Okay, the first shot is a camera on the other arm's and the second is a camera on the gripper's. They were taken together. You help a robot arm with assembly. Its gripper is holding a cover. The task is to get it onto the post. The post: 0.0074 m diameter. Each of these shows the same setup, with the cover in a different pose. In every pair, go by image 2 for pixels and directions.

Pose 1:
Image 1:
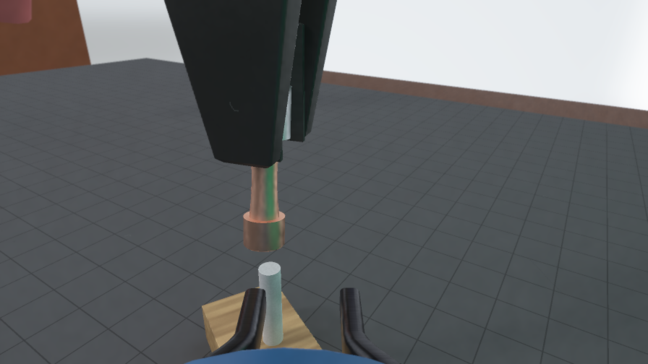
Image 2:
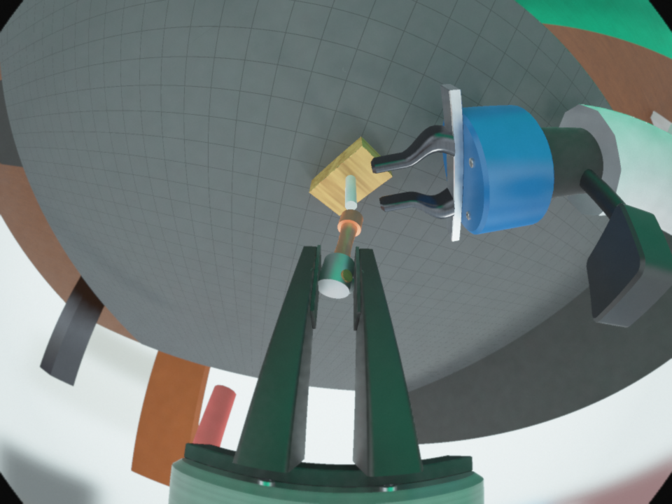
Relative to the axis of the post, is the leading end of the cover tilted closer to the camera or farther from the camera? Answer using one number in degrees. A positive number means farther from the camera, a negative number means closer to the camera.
-1
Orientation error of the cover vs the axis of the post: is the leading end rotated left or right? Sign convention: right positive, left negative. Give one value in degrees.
+11
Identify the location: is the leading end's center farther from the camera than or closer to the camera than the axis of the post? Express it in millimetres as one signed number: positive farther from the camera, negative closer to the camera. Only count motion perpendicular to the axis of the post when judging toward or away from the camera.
+1.2
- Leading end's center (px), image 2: [352, 217]
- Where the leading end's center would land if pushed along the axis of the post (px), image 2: [351, 207]
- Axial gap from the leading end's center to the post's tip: 10.1 mm

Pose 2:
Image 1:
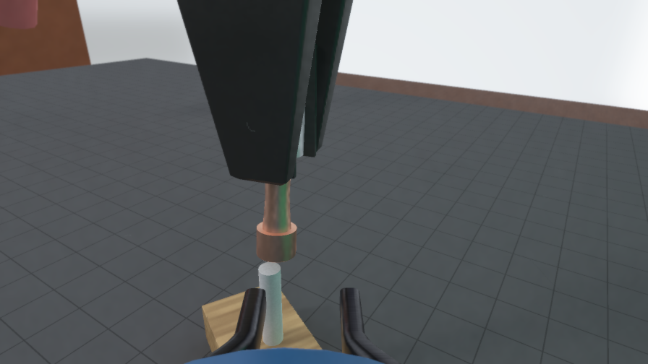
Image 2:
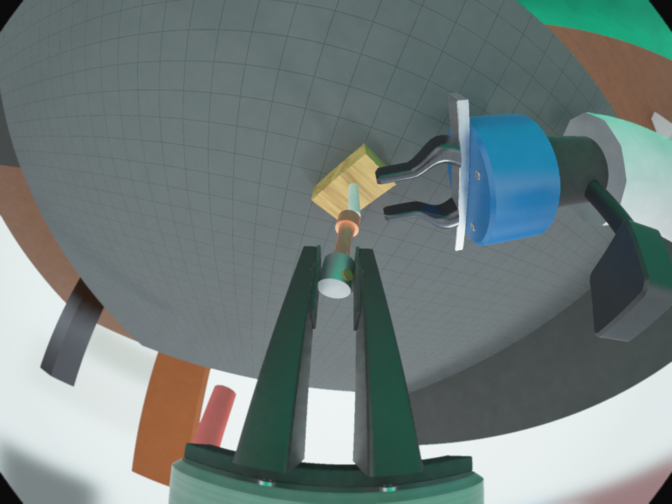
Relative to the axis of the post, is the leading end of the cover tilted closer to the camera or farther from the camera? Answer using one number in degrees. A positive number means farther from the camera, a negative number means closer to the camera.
0
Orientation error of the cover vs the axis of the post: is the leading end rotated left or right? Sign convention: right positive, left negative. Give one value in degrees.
+8
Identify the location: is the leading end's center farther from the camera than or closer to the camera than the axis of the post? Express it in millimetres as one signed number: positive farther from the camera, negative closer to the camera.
-1.5
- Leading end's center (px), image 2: [349, 218]
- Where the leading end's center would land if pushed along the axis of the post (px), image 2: [349, 213]
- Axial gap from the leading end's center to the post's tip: 4.2 mm

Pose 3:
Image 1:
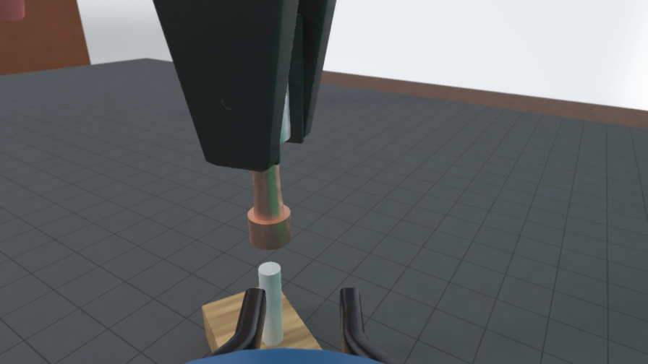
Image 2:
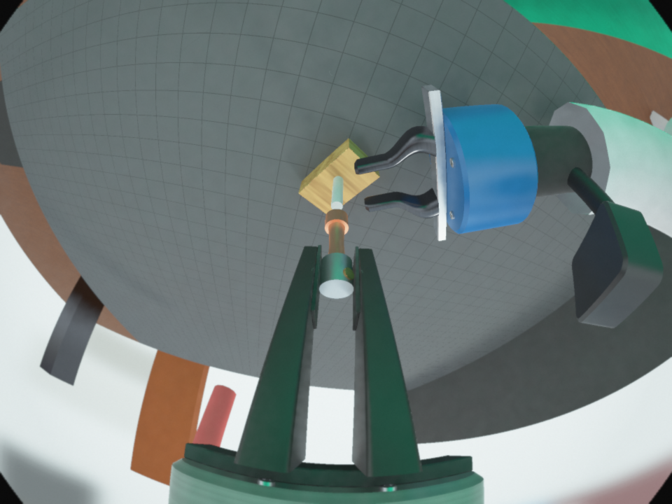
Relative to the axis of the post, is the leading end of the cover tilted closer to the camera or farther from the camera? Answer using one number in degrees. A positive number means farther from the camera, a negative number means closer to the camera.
-1
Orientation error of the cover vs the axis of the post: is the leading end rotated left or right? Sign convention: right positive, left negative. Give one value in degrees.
-2
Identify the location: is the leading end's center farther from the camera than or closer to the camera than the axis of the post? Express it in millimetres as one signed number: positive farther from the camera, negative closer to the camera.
-1.2
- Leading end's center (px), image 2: [336, 217]
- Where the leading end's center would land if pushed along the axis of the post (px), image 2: [337, 204]
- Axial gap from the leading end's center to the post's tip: 12.4 mm
